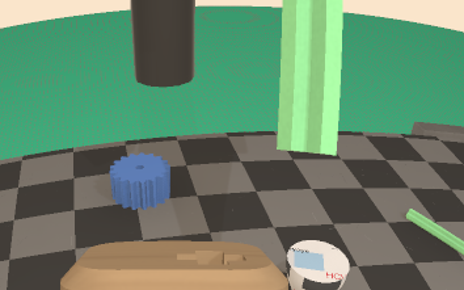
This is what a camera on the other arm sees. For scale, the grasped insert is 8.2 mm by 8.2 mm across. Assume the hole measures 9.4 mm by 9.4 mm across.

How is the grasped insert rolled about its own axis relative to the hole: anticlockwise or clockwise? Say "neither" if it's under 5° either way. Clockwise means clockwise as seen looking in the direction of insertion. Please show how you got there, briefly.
Across its tip, its midline runs from (283, 149) to (328, 154)
Matched to the hole, that would run from (277, 149) to (336, 155)
So it's rolled about 27° anticlockwise
So: Anticlockwise

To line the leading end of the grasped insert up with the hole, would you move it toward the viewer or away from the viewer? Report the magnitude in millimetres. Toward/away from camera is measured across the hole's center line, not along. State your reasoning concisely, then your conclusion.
Tip at (307, 152), hole at (211, 257)
Gap along the axis ≈ 15.0 mm
Pushed straight in, it lands at (301, 259)
Its miss has a component of 3.2 px away from the viewer
Scale that way ≈ 1.39 px/mm
Offset = 3.2 / 1.39 = 2.3 mm
So: 2.3 mm toward
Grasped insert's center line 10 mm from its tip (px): (311, 80)
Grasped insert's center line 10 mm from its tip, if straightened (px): (309, 80)
